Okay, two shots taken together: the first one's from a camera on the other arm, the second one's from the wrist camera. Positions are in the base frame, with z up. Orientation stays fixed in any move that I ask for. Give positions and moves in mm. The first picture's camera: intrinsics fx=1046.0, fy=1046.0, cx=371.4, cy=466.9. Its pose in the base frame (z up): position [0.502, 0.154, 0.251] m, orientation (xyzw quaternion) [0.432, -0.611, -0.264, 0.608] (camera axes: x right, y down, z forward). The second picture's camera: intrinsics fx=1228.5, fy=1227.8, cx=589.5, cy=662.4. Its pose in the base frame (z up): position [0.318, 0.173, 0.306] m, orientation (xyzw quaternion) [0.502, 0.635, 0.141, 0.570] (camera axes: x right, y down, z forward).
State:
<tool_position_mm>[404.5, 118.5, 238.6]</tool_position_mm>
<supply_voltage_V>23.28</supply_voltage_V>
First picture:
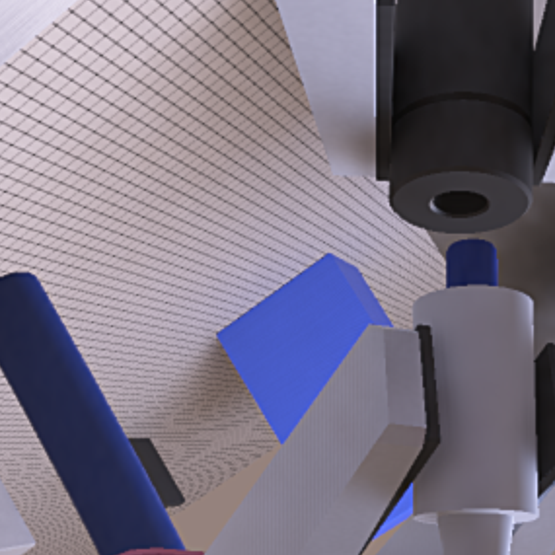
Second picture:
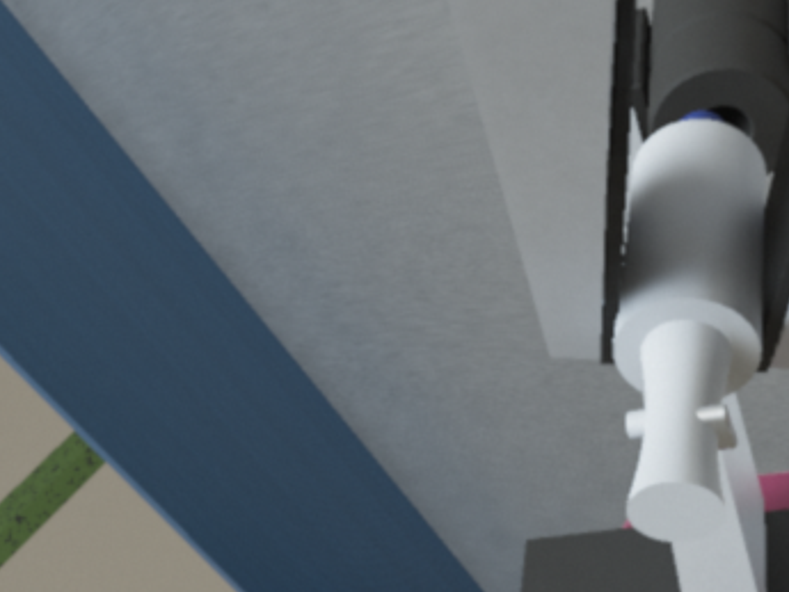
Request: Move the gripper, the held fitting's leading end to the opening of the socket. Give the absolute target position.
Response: [407.4, 118.2, 234.7]
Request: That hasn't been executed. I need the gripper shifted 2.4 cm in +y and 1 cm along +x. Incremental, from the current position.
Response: [10.0, 24.0, 0.0]
